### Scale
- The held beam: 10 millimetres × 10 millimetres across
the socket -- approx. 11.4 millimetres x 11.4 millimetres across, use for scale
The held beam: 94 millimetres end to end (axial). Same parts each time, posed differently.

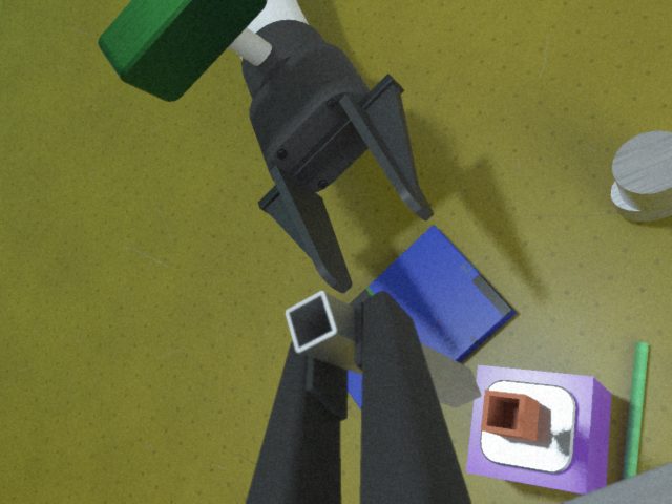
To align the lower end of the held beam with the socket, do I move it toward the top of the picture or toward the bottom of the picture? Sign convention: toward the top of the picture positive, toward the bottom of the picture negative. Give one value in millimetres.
-2
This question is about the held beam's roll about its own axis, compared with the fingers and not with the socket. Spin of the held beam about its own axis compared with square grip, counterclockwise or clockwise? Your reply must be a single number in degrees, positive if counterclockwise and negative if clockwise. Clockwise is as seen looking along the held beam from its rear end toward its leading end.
0
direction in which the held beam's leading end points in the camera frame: [0.48, 0.31, 0.82]

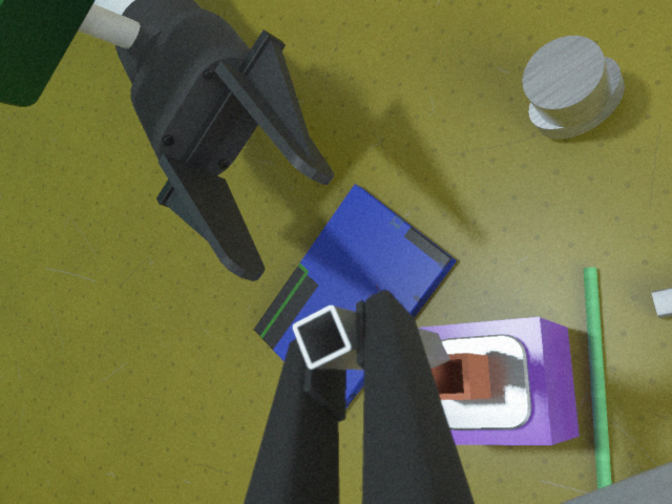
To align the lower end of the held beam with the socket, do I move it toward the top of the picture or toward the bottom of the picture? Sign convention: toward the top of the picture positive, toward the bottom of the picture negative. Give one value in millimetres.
-8
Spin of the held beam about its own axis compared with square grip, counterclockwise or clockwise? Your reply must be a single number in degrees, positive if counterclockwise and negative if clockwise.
0
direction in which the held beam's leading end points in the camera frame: [0.36, 0.17, 0.92]
